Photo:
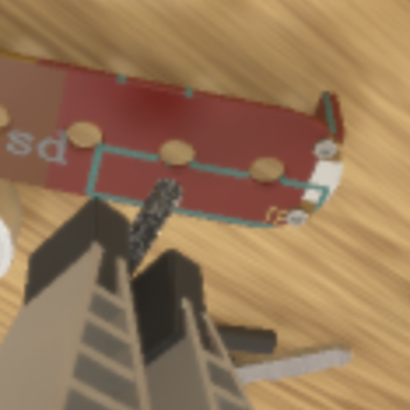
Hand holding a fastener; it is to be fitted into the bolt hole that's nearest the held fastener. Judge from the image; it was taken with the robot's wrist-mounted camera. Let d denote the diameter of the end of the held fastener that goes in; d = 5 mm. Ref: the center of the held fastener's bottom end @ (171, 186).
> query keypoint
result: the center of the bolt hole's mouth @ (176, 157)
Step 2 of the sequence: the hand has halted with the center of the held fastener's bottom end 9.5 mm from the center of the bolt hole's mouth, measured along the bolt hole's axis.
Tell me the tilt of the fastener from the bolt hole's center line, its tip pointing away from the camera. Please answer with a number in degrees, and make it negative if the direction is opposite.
-15
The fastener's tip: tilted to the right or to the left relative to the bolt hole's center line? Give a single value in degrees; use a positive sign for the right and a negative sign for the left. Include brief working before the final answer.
Tip at (171, 186)
10 mm back along its center line: (143, 231)
If it were straight, that would be at (168, 228)
The difference has a component of 25.8 px to the left
At about 6.25 px/mm, that's 25.8 / 6.25 = 4.1 mm
Its back end leans asin(4.1 / 10) = 24° that way, so its tip points to the right
So: 24
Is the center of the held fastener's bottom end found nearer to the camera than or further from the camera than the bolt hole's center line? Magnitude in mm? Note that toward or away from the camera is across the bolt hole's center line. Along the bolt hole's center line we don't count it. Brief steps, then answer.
Tip at (171, 186), bolt hole at (176, 157)
Gap along the axis ≈ 9.5 mm
Pushed straight in, it lands at (173, 151)
Its miss has a component of 5.8 px nearer to the camera
Scale that way ≈ 4.36 px/mm
Offset = 5.8 / 4.36 = 1.3 mm
So: 1.3 mm nearer
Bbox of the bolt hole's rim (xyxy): [158, 143, 194, 171]
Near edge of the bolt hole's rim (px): (177, 143)
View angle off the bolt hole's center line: 39°
